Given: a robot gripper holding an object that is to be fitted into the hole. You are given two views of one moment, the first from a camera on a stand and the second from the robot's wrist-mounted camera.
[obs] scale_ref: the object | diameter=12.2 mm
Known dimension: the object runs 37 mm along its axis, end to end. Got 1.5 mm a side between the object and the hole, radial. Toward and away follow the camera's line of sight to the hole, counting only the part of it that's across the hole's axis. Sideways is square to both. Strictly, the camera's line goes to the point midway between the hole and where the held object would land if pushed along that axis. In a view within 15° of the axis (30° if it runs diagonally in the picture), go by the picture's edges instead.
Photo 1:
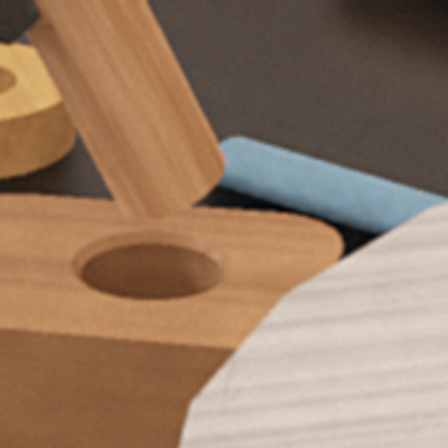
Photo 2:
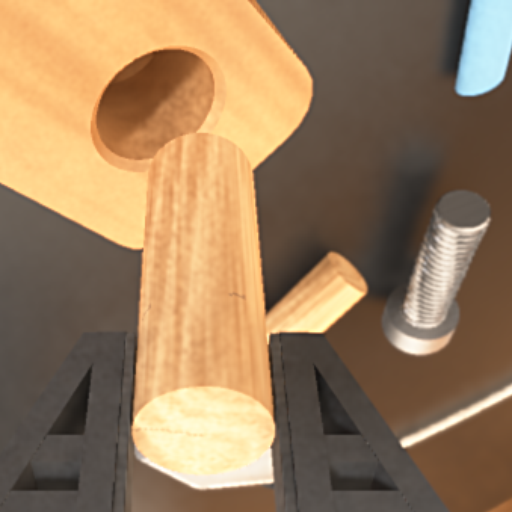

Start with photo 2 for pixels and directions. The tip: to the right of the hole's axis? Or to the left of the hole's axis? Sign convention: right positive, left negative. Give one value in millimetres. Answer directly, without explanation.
0.0
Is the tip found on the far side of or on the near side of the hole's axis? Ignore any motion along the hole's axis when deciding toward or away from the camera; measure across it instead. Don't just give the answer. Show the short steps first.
Photo 2: tip at [200, 181], hole at [159, 113]
Photo 1: tip at [172, 183], hole at [151, 264]
Let g be the gap along the axis, d the offset away from photo 2's camera, and s the offset to the right in photo 2
s ≈ 0.0 mm
In photo 2 it looks 8.6 mm out along the axis: 0.71 g + 0.71 d = 8.6
In photo 1 it looks 8.6 mm out along the axis: 0.9 g - 0.18 d + 0.39 s = 8.6
Solving: g = 10.0 mm, d = 2.1 mm
So: Far side
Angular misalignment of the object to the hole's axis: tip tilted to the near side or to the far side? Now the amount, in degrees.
Far side, 20°
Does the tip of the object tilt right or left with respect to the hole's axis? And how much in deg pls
Right, 17°
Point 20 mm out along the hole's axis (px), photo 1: [156, 92]
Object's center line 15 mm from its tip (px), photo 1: [114, 71]
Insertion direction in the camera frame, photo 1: [0.06, 0.84, 0.54]
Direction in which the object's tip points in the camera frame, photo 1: [0.49, 0.70, 0.51]
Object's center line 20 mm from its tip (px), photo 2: [201, 298]
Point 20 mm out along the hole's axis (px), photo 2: [231, 233]
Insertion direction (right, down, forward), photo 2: [-0.40, -0.81, 0.42]
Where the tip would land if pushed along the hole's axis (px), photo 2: [166, 124]
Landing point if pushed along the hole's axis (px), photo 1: [169, 268]
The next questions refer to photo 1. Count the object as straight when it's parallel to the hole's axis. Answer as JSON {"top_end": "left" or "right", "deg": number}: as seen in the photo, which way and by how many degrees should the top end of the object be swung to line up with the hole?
{"top_end": "right", "deg": 25}
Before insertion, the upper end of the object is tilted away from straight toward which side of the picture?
Left
